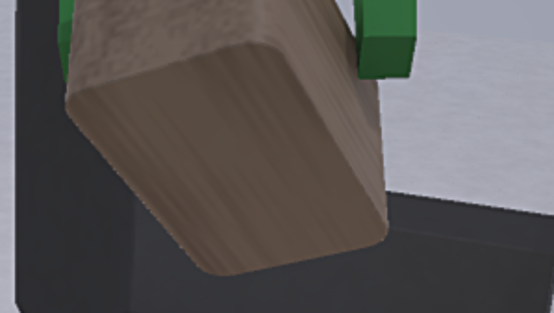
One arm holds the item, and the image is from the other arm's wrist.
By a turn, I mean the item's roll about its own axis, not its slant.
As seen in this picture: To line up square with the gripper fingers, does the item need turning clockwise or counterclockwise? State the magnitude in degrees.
23° clockwise
